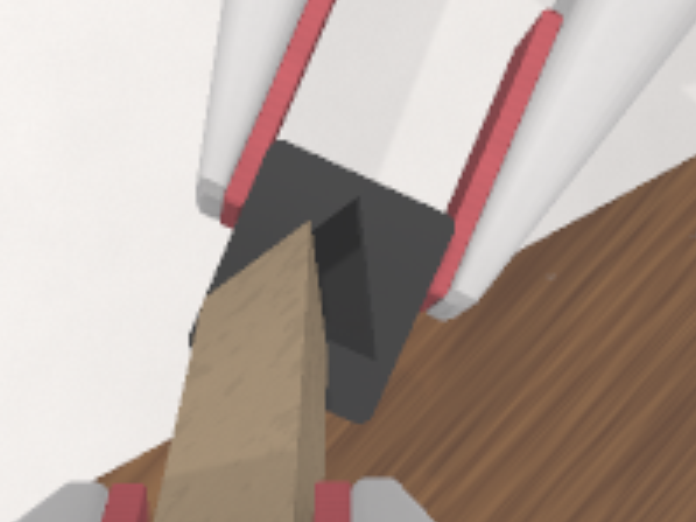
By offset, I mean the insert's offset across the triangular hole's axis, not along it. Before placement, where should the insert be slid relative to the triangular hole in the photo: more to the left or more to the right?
It should be slid more to the right.
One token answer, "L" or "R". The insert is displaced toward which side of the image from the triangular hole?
L
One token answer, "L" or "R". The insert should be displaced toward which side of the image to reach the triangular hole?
R
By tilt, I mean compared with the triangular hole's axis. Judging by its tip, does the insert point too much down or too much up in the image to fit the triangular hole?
up
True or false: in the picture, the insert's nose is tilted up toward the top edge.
True
